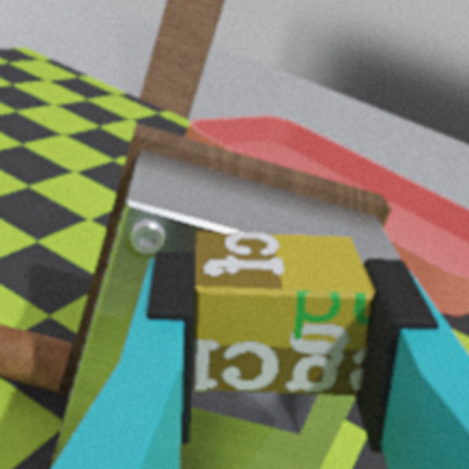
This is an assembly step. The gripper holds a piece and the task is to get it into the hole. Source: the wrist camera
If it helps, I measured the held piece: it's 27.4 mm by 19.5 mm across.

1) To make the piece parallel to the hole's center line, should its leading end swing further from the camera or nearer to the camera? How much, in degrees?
0°

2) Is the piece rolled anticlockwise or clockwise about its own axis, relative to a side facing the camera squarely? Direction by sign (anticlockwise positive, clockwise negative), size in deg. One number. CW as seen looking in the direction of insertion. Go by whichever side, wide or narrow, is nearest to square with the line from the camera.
-12

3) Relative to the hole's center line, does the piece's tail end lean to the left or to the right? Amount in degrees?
0°

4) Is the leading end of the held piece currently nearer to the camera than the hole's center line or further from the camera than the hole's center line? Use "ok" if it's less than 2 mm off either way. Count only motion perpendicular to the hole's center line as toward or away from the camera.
nearer

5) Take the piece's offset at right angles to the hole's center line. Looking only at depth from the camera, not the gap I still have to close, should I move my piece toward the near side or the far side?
Toward the far side.

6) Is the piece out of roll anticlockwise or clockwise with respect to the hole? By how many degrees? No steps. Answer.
15° anticlockwise

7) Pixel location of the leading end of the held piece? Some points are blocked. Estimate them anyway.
[269, 279]

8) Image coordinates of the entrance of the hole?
[253, 382]

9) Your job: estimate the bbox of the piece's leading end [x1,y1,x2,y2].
[197, 233, 345, 323]

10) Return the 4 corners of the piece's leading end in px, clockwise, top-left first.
[200, 233], [345, 238], [334, 323], [197, 319]

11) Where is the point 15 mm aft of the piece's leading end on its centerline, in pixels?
[277, 325]

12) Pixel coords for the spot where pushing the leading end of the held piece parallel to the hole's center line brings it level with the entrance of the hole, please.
[265, 261]

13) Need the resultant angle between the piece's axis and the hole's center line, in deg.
0
